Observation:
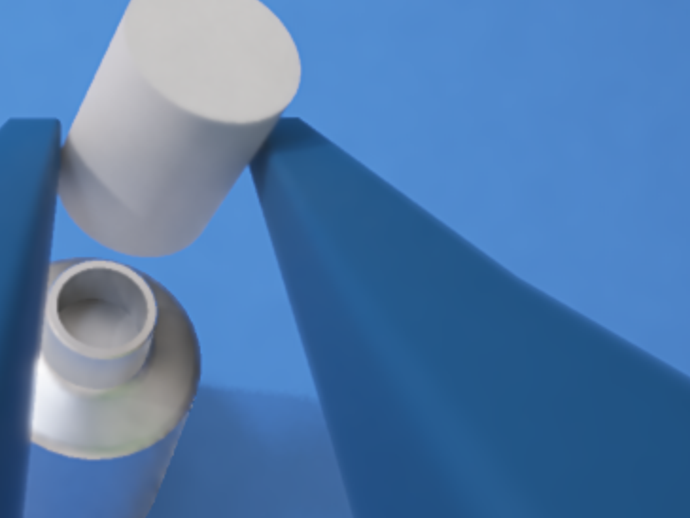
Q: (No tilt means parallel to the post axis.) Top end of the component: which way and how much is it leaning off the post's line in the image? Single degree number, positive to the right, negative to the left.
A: 10°
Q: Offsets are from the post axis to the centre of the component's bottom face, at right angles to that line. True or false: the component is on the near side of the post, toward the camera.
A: True
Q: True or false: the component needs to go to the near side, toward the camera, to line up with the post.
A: False
